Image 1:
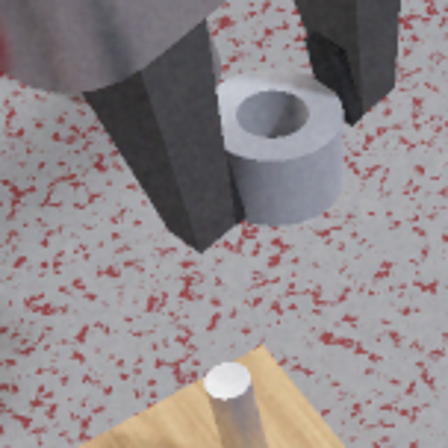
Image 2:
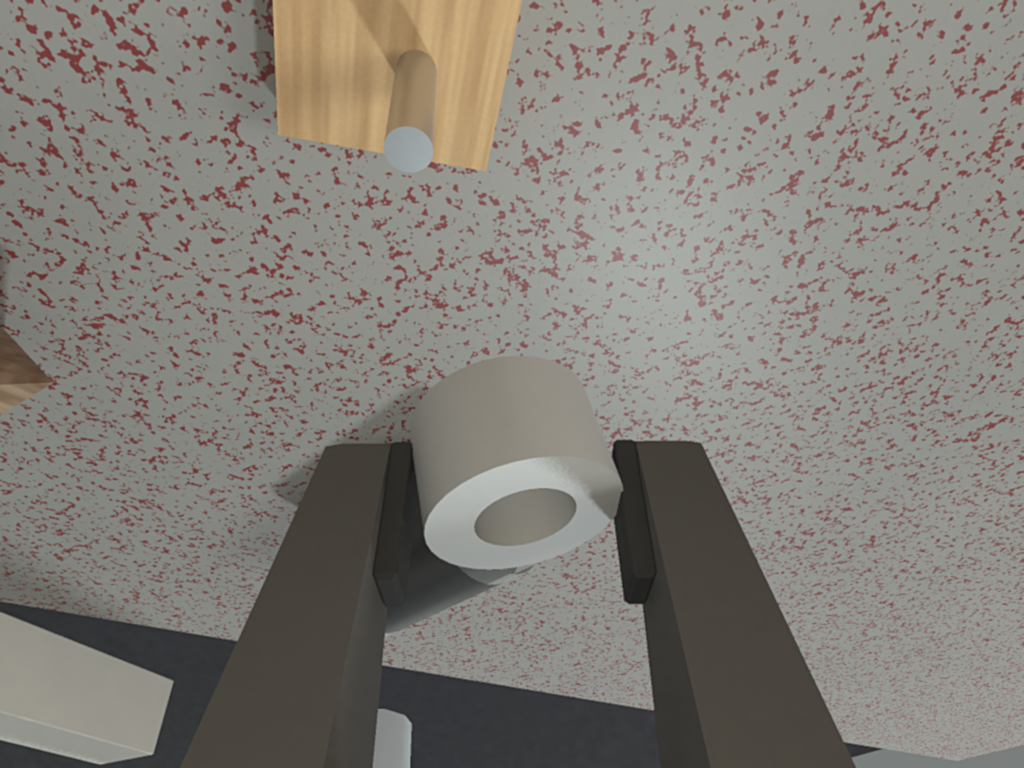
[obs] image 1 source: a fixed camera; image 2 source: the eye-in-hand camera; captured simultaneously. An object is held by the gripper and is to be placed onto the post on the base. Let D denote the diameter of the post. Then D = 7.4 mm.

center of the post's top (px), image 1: [227, 380]
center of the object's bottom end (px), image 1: [275, 180]
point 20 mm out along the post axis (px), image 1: [206, 303]
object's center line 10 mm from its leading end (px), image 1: [273, 130]
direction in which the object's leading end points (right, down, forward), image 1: [-0.10, 0.71, 0.70]
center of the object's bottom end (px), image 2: [499, 418]
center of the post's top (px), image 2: [408, 150]
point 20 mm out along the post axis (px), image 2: [400, 226]
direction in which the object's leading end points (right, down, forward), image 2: [-0.21, -0.72, 0.66]
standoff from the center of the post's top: 45.6 mm
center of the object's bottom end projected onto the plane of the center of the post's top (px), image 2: [487, 199]
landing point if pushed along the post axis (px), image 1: [316, 364]
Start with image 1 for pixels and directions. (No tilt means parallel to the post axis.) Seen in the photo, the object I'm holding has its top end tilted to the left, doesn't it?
No
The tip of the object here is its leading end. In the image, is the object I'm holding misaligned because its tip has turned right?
No
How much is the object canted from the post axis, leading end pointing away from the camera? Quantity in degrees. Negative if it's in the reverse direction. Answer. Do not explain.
-4.7
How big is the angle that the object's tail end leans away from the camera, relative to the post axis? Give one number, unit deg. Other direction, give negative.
4.7
